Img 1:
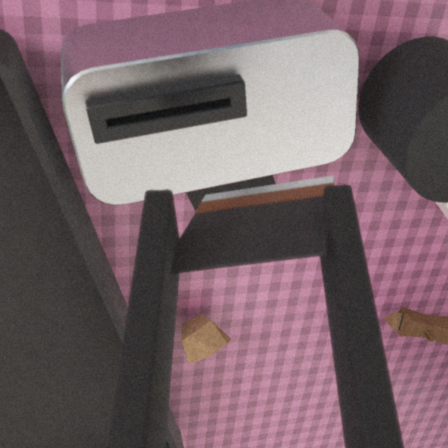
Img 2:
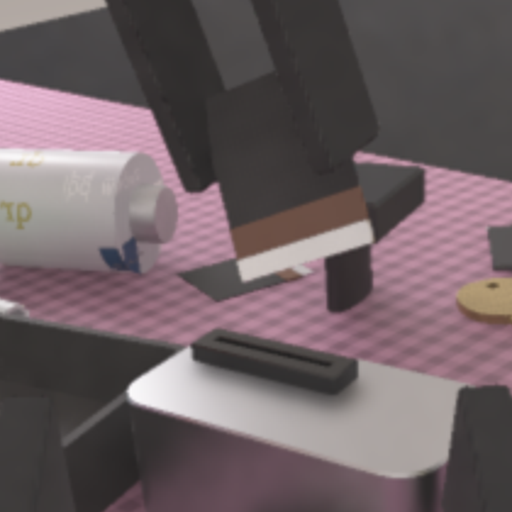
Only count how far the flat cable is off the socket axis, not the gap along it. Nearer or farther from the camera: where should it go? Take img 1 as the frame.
nearer

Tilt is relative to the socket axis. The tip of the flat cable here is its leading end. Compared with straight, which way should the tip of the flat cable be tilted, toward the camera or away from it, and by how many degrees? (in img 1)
Toward the camera, 21°

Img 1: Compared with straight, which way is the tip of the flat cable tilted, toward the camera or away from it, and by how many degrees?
Away from the camera, 21°

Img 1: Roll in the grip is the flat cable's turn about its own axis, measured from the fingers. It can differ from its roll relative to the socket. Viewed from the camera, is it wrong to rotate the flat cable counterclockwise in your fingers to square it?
Yes

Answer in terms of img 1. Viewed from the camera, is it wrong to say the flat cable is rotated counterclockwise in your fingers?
No

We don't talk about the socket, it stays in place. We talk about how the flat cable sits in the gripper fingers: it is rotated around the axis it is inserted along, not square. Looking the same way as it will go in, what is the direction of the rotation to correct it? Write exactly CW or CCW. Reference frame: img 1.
CW

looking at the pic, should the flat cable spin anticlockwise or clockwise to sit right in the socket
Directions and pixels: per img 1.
clockwise

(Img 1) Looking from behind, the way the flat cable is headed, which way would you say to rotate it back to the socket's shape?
Clockwise.

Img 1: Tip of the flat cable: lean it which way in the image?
Left

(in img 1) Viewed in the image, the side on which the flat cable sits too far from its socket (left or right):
Right

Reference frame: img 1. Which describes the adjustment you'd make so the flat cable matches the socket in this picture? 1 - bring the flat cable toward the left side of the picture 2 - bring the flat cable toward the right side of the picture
1

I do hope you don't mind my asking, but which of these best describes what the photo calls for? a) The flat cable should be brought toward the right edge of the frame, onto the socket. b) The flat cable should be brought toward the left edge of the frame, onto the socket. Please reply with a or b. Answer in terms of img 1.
b
